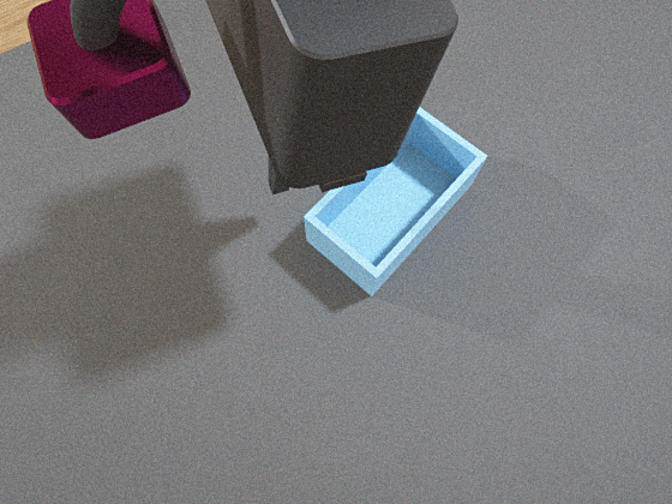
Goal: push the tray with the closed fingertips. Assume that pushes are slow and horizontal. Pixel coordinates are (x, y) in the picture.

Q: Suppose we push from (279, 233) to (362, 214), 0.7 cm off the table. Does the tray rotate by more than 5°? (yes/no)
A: yes
